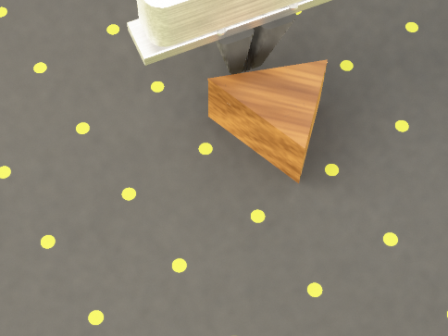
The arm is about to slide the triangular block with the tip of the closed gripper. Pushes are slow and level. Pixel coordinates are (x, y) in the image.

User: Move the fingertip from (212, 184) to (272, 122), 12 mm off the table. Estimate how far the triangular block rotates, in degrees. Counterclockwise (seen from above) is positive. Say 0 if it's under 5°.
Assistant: 0
